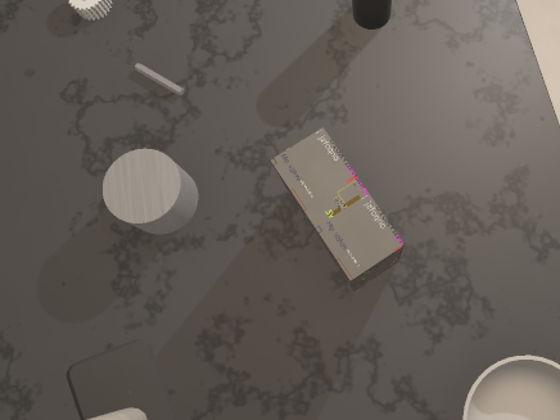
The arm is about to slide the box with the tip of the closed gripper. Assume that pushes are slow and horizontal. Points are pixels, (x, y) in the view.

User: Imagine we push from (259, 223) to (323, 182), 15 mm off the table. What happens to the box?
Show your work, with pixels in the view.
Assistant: In the view, it goes mostly right.
The center of mass is at (339, 215). Projected to the push's height, it's at (341, 222).
The push's line passes above the center of mass.
Pushing right, above the center of mass, turns it clockwise.
Answer: It slides, and turns clockwise by about 35° (seen from above).
